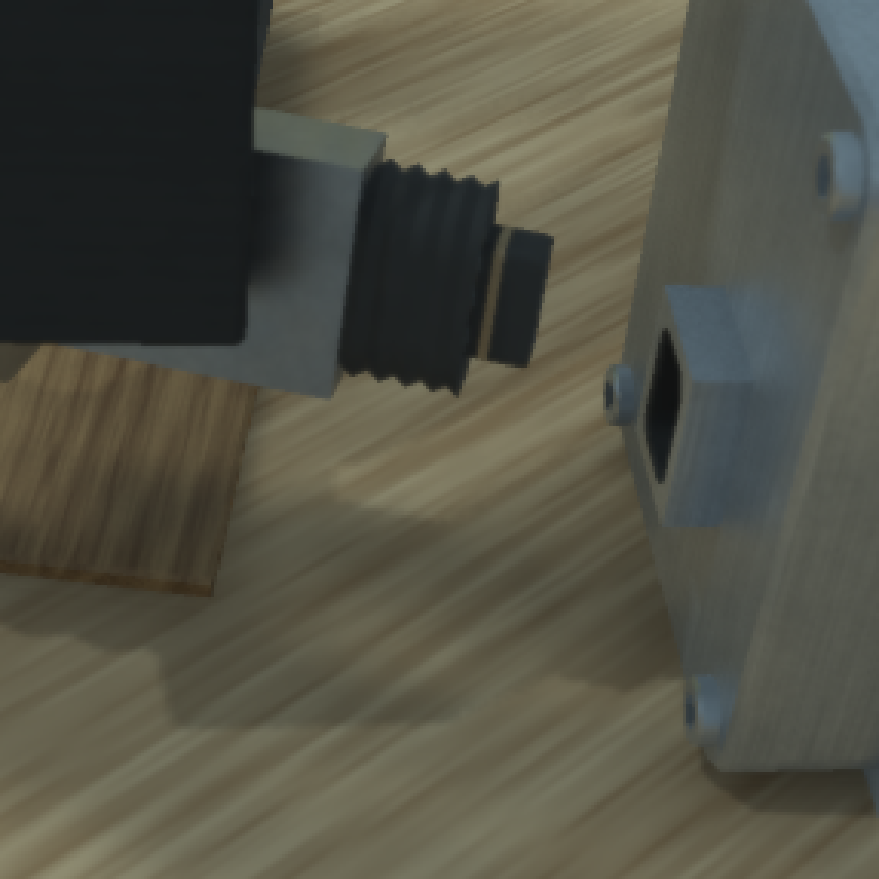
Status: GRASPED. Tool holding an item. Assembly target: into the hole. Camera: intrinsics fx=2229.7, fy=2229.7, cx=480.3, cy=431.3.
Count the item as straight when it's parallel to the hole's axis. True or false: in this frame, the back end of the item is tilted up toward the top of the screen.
True

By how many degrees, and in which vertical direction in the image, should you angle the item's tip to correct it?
11° up

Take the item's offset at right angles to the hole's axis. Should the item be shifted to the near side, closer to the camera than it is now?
No

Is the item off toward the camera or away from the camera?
toward the camera

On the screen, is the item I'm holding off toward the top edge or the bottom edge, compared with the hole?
top

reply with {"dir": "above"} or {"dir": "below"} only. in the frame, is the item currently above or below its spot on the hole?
{"dir": "above"}

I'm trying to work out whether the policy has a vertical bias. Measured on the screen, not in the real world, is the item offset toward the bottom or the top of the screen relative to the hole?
Top

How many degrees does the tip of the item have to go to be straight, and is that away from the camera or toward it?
13°, away from the camera

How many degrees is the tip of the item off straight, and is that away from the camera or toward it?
13°, toward the camera
